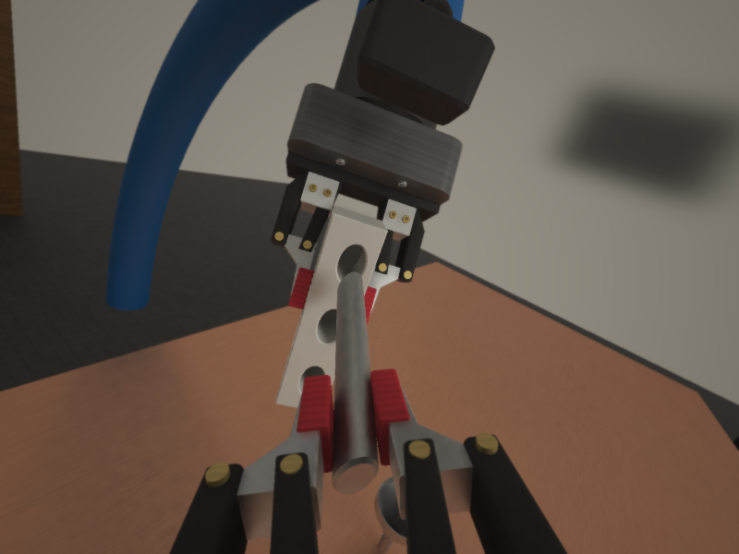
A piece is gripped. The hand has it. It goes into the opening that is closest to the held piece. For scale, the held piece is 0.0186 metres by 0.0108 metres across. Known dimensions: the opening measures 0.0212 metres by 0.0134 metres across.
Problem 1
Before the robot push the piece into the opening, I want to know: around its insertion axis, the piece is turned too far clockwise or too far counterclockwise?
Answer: Too far clockwise
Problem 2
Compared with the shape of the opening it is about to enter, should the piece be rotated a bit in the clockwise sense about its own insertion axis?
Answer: No
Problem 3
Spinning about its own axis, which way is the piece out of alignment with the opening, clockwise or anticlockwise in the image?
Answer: It's out clockwise.
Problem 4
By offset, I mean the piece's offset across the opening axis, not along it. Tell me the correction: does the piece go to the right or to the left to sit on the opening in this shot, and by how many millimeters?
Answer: To the right, 2 millimeters
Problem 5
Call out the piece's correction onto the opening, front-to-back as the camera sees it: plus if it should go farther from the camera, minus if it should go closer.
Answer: -7 mm
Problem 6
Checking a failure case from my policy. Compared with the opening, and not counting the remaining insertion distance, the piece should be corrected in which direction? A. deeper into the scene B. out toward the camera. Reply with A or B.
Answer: B
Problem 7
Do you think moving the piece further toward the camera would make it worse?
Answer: No
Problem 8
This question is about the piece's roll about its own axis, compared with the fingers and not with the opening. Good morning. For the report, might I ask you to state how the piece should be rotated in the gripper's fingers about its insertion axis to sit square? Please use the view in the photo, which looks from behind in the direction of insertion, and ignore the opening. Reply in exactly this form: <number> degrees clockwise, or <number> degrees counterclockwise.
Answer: 23.3 degrees counterclockwise
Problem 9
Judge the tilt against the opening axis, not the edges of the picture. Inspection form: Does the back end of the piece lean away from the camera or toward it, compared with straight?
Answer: The back end leans 12.7° away from the camera.
